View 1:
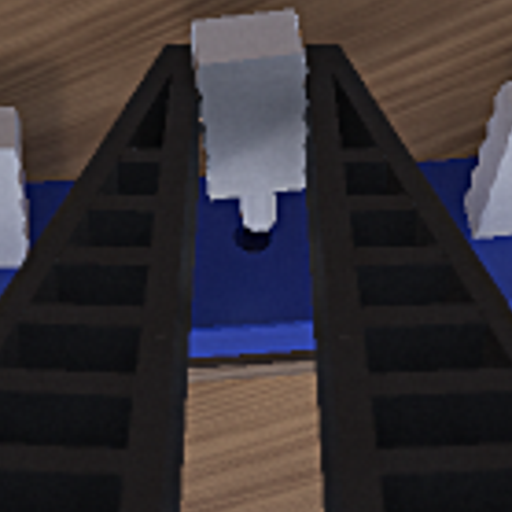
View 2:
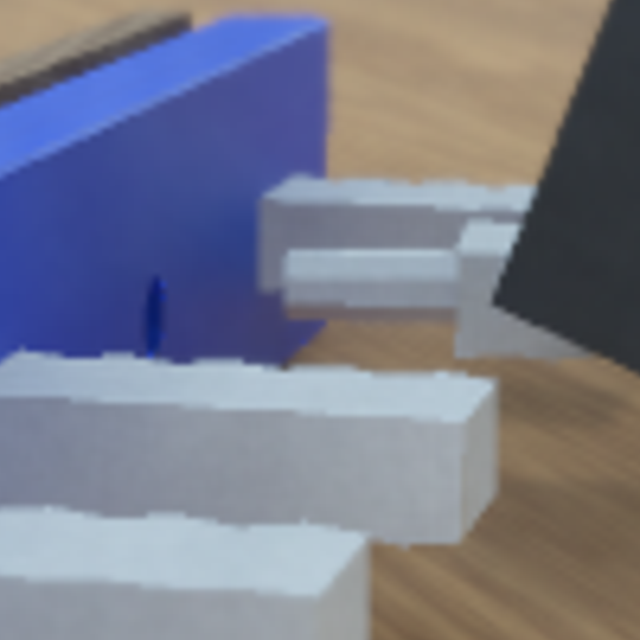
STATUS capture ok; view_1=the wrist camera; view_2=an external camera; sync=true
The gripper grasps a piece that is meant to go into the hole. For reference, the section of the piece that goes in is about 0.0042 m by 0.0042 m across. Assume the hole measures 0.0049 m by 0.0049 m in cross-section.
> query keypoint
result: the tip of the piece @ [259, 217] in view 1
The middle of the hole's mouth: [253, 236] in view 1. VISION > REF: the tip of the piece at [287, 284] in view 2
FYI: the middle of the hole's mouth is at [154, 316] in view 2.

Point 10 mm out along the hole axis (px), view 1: [258, 195]
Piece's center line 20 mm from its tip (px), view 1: [253, 129]
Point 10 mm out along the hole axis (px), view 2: [309, 324]
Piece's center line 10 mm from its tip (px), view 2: [446, 287]
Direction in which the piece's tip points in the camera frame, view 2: [-1.00, -0.01, 0.08]
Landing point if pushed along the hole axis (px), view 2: [155, 278]
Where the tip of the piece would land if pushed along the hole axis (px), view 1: [254, 251]
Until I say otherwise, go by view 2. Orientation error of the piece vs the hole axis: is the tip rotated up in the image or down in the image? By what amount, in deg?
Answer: 1.9° down
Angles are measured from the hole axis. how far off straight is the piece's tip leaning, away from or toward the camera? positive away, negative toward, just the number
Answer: -5.8°
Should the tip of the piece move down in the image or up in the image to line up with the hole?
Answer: Down
